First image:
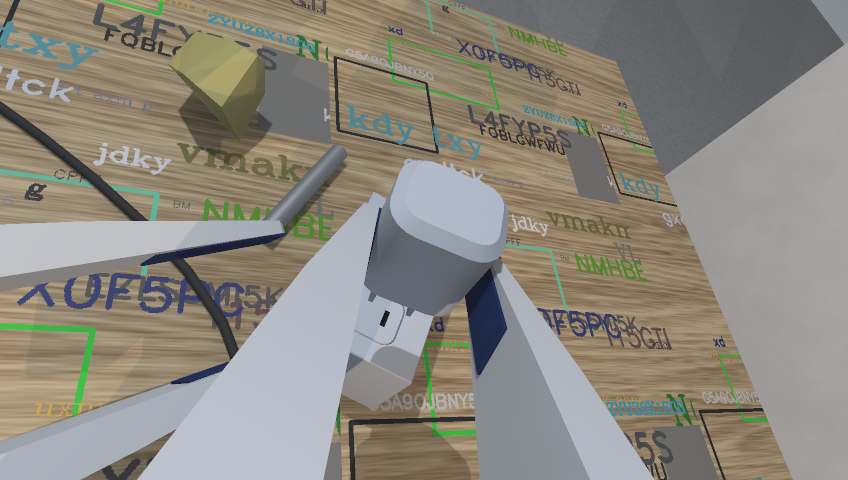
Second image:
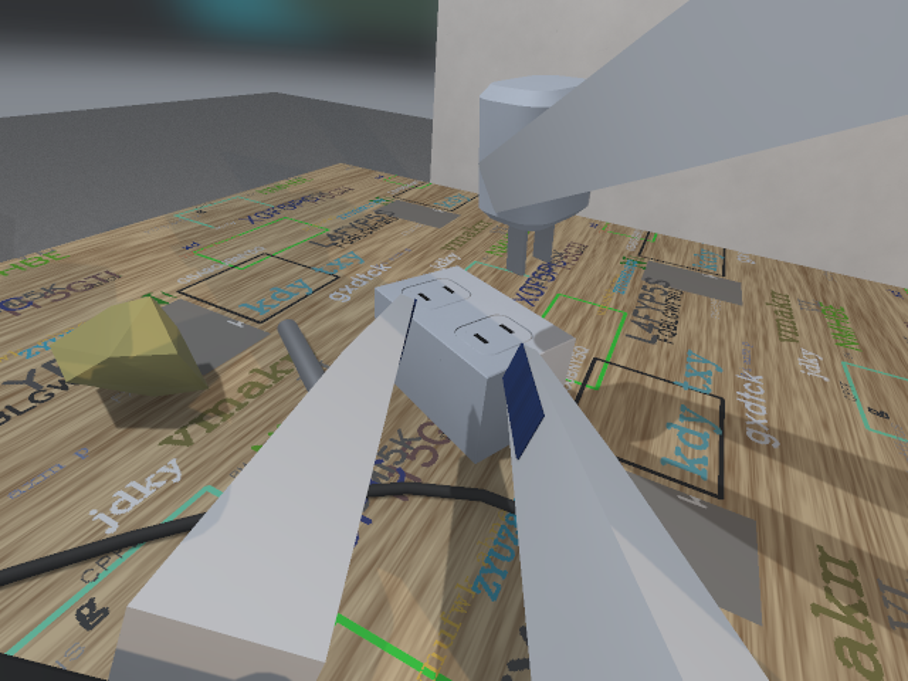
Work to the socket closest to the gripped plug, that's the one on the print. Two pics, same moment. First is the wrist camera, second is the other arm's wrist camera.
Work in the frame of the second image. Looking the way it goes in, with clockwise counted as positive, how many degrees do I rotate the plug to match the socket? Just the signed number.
+5
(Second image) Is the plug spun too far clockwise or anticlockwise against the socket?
anticlockwise
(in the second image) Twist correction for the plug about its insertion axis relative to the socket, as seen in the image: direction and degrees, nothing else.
clockwise 5°
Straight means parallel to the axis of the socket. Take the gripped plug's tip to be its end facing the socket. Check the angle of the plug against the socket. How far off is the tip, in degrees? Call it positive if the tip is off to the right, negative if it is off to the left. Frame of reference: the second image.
+5°
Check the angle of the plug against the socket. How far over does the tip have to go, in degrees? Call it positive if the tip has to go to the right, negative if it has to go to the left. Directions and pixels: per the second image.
-5°
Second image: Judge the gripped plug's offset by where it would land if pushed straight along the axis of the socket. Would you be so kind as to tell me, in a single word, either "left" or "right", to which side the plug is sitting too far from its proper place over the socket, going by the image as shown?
right
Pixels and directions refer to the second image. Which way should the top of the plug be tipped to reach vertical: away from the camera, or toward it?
away
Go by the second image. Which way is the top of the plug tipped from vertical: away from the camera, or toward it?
toward
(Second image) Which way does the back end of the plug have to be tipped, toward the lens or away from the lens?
Away from the lens
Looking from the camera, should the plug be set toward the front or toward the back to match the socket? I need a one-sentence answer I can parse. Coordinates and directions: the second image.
It should be set toward the back.
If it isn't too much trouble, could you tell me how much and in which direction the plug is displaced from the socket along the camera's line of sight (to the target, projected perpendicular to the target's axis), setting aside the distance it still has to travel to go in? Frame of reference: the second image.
8.4 mm toward the camera
